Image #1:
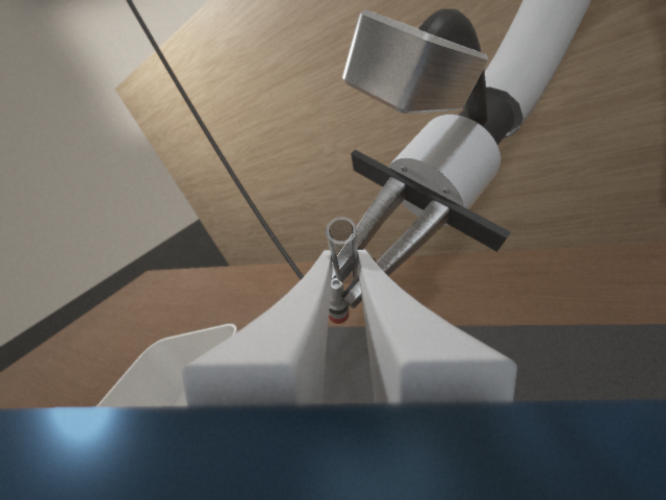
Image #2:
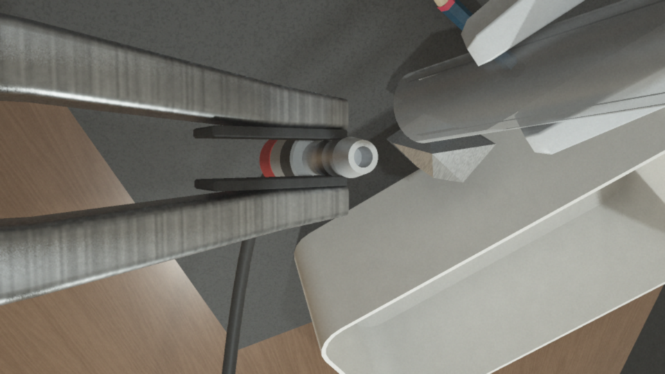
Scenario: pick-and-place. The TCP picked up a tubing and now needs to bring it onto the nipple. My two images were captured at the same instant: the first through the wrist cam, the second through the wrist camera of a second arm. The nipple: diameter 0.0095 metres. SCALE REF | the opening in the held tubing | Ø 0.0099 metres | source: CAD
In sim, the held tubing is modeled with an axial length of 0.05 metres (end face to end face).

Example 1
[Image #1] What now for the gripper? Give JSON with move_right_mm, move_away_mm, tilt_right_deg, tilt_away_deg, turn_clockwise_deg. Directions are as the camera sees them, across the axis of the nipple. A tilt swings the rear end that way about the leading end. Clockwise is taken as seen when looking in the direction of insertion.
{"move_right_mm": -6.6, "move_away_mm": 4.9, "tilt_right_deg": 3, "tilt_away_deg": 8, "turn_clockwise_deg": 0}
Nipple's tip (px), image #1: (336, 283)
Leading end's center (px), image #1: (346, 272)
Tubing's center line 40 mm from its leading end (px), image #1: (342, 240)
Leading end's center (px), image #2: (419, 107)
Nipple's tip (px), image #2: (363, 156)
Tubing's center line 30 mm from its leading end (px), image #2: (590, 65)
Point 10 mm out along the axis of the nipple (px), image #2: (387, 155)
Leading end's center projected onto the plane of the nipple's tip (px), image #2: (358, 119)
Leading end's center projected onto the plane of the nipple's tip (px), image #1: (347, 290)

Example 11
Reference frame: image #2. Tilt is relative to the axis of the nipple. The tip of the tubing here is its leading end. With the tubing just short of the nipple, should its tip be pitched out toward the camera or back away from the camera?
Back away from the camera

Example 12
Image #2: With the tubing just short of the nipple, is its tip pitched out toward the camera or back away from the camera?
Out toward the camera
